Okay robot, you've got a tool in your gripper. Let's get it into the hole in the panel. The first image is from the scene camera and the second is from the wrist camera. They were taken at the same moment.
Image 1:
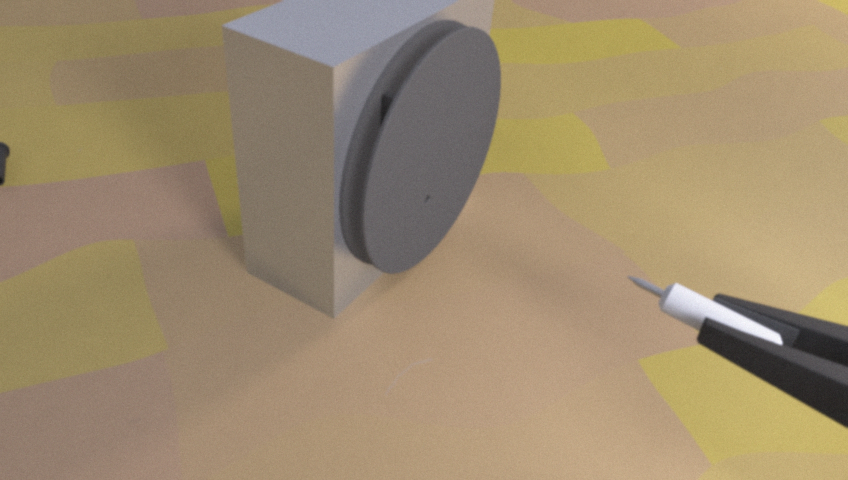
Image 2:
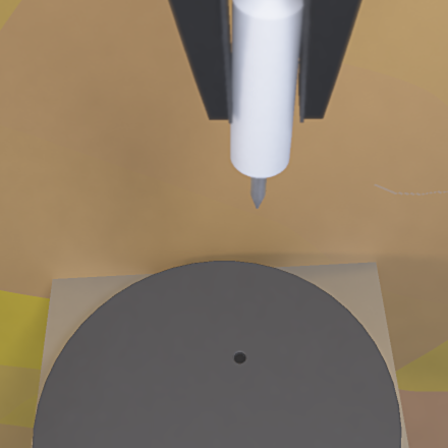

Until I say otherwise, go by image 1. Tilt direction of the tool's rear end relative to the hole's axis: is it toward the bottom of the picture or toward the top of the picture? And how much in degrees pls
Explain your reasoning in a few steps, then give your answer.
Tip at (627, 276)
20 mm back along its center line: (683, 305)
If it were straight, that would be at (685, 301)
The difference has a component of 4.3 px toward the bottom of the picture
At about 3.09 px/mm, that's 4.3 / 3.09 = 1.4 mm
Its rear end leans asin(1.4 / 20) = 4° that way, so its tip points toward the top of the picture
=> down, 4°
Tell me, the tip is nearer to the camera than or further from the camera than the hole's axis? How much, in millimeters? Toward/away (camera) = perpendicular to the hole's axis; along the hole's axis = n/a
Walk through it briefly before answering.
Image 1: tip at (627, 276), hole at (427, 199)
Image 2: tip at (257, 208), hole at (239, 357)
Let g be the gap along the axis, d the offset away from image 1's camera, and s the offset downward in image 1
s ≈ -3.0 mm
In image 1 it looks 71.5 mm out along the axis: 0.92 g + 0.39 d = 71.5
In image 2 it looks 4.9 mm across the axis (right is positive): -0.77 d + 0.63 s = 4.9
Solving: g = 81.5 mm, d = -8.8 mm
=> nearer, 8.8 mm
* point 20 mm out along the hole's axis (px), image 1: (472, 219)
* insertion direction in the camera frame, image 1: [-0.85, -0.39, 0.36]
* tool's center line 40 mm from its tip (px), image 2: (266, 43)
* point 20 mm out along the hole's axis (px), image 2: (238, 323)
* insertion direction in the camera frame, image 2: [0.00, 0.63, 0.78]
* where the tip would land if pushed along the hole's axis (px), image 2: (259, 382)
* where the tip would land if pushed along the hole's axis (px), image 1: (422, 188)
